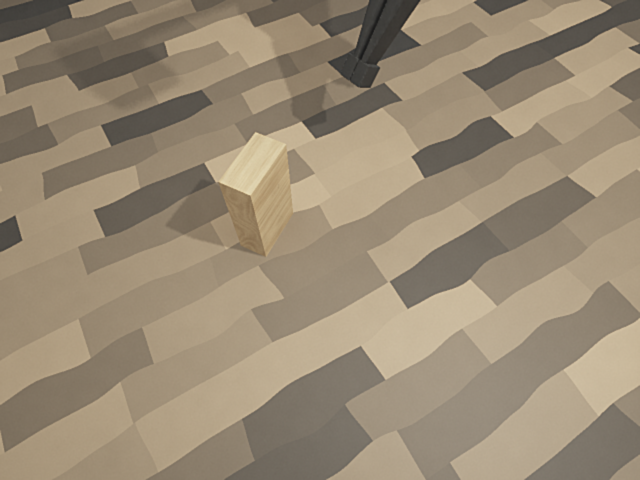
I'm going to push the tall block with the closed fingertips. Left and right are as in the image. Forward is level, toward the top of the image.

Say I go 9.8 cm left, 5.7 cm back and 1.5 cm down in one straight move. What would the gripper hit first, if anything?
Nothing
